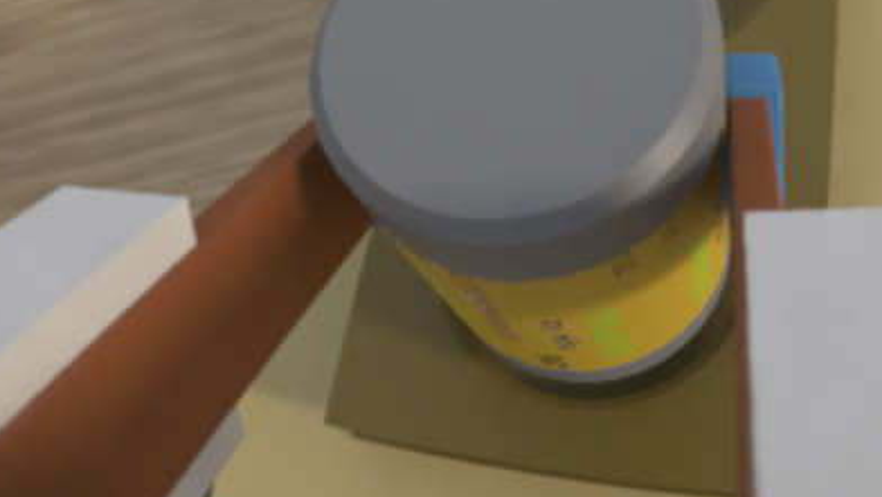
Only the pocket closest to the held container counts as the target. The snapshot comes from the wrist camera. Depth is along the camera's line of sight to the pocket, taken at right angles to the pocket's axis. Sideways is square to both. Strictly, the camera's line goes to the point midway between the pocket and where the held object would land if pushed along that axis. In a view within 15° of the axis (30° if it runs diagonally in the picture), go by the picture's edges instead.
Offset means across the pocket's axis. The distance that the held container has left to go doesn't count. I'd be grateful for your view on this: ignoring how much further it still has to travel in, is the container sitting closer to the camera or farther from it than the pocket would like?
closer
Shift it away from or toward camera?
Away
